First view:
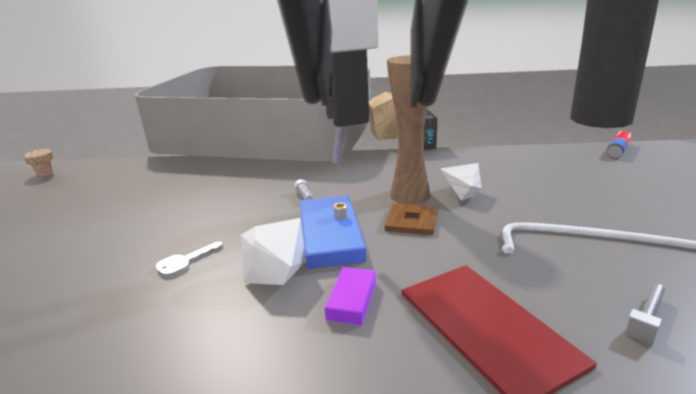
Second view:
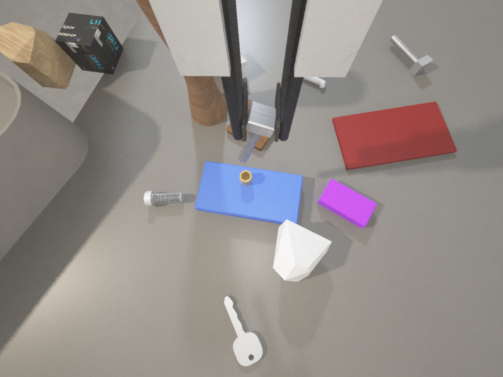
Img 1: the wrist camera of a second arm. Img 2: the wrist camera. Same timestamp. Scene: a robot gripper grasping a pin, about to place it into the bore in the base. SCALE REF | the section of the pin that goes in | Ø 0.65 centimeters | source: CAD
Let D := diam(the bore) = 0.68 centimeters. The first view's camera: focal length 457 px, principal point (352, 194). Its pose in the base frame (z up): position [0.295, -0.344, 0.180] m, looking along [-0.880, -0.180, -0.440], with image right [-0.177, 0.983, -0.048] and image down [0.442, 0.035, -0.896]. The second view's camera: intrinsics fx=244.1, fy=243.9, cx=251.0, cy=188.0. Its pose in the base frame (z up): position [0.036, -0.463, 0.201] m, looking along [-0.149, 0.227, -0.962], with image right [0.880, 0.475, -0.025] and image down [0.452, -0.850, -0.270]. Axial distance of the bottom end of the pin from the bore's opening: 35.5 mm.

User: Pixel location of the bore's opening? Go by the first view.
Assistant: (339, 205)

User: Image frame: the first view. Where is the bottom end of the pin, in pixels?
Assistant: (336, 161)

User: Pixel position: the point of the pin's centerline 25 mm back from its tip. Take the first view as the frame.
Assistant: (340, 131)

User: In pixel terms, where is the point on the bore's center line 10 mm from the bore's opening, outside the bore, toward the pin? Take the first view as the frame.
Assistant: (339, 193)

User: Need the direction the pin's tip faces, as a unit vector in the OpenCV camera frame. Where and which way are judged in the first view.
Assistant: [-0.14, 0.76, 0.63]

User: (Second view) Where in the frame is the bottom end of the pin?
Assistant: (242, 158)

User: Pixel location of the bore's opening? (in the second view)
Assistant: (245, 175)

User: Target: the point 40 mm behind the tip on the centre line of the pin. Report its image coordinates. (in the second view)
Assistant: (261, 119)

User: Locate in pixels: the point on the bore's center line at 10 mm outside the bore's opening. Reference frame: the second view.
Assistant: (244, 171)

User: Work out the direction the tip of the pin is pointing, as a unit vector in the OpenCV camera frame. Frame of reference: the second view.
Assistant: [-0.25, 0.36, 0.90]

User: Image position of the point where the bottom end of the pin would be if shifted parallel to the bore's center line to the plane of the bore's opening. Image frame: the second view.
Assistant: (245, 176)

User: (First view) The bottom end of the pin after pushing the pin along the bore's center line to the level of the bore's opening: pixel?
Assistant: (339, 205)

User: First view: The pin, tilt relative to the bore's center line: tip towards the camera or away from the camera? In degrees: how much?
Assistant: away, 14°

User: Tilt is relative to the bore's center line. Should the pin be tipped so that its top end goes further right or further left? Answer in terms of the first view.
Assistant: left

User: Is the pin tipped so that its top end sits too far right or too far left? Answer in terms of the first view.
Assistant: right

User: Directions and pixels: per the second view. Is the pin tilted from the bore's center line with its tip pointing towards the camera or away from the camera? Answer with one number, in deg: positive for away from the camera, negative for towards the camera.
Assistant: -4
